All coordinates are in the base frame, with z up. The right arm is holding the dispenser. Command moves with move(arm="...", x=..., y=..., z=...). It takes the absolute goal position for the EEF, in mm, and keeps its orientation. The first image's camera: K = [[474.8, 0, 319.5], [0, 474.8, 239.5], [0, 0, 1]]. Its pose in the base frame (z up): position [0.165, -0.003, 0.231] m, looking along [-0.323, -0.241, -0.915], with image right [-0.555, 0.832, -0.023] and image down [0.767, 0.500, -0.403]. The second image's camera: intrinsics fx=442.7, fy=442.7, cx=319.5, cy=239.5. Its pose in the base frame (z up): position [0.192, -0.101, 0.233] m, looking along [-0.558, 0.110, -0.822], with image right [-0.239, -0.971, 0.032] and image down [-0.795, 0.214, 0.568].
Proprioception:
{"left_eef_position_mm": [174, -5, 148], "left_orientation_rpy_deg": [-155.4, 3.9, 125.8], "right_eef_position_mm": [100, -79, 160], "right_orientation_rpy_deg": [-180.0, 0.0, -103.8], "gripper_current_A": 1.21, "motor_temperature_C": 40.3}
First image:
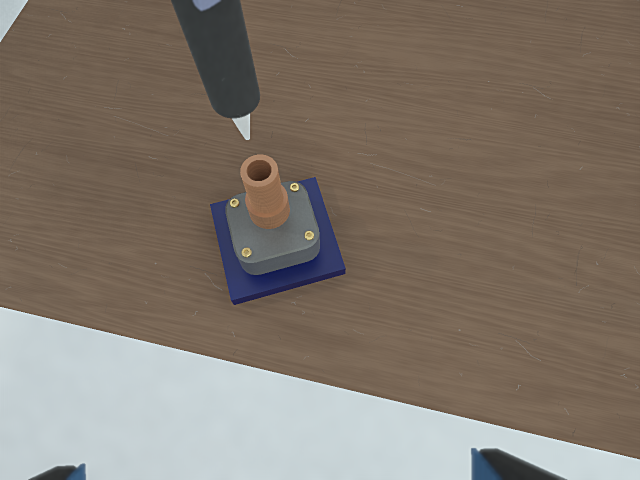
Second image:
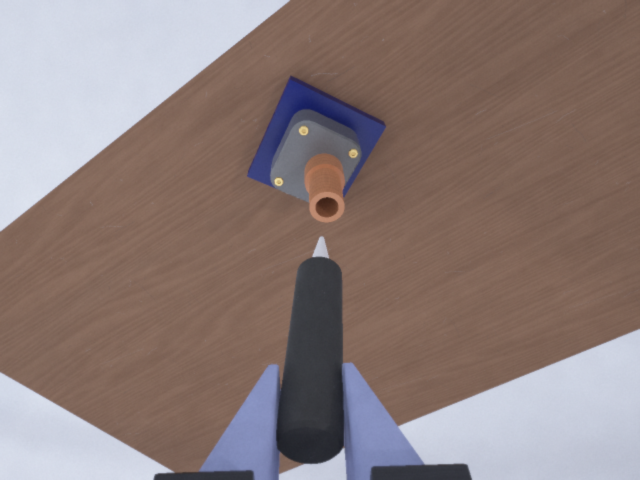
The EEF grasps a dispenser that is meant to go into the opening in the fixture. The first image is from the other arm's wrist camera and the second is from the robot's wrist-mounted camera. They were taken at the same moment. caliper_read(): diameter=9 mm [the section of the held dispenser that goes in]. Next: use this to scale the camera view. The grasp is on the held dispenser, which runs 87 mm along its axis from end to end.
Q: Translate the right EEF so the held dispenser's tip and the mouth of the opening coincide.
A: move(arm="right", x=96, y=-82, z=131)
